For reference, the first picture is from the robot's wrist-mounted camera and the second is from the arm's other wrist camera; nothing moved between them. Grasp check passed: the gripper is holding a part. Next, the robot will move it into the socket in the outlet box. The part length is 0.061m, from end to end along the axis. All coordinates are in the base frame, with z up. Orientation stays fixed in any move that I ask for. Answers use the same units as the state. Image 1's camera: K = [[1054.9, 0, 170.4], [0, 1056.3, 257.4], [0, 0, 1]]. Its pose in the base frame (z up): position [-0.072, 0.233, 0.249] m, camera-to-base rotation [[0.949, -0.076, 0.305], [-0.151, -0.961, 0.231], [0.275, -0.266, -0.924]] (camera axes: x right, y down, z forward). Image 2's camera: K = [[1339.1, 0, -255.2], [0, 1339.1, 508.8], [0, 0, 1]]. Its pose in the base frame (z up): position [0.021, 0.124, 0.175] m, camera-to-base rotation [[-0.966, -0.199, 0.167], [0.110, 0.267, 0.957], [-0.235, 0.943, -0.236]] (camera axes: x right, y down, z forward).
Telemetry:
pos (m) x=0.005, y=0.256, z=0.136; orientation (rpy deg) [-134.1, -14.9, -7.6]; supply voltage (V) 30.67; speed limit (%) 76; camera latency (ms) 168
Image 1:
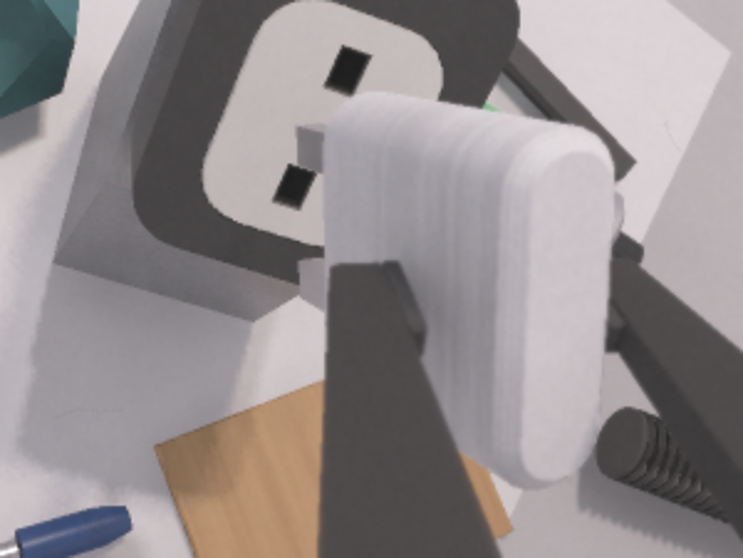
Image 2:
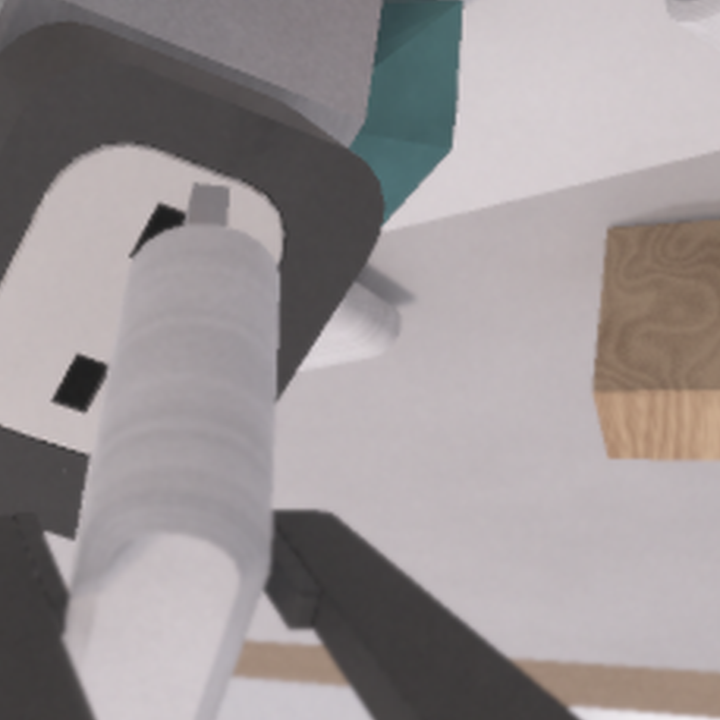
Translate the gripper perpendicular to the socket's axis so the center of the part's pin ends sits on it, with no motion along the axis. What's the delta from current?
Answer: x=0.003, y=0.006, z=0.007
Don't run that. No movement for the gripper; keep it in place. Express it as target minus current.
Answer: x=0.000, y=0.000, z=0.000
